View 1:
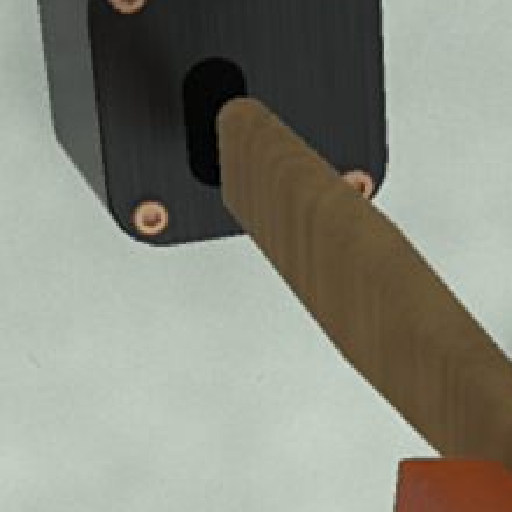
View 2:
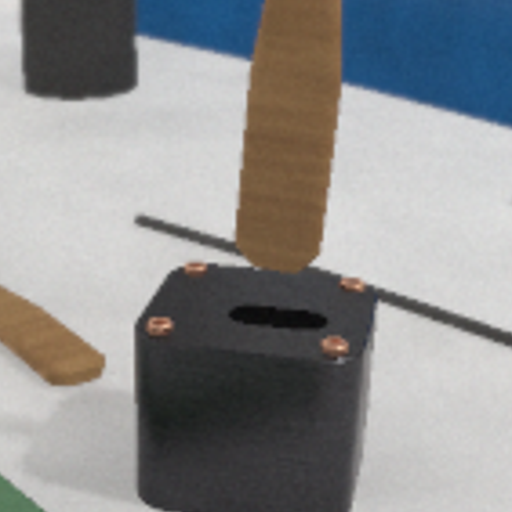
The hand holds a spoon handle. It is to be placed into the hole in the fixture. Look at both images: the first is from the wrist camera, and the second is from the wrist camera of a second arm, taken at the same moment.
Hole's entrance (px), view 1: (216, 122)
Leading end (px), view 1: (233, 145)
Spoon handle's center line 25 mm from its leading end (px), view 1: (316, 236)
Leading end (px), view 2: (274, 266)
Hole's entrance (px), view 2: (278, 317)
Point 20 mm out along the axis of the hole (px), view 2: (282, 219)
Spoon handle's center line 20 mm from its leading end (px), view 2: (286, 165)
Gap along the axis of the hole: 11 mm
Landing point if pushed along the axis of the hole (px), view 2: (272, 321)
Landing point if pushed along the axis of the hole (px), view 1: (201, 120)

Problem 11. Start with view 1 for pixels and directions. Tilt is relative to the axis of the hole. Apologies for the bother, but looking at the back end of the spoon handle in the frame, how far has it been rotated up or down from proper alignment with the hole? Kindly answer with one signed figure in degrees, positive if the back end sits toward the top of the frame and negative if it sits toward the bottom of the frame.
-5°

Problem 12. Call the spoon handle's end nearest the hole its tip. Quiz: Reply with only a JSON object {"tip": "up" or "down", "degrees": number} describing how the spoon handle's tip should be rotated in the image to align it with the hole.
{"tip": "down", "degrees": 5}

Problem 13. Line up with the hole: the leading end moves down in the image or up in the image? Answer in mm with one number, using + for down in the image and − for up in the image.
0

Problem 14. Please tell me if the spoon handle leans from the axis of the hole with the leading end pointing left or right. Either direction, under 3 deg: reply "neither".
neither

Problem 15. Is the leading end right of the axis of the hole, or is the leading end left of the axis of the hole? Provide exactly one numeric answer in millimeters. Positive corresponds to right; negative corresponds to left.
-2

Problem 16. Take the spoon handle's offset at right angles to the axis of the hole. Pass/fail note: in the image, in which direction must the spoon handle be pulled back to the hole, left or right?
Right
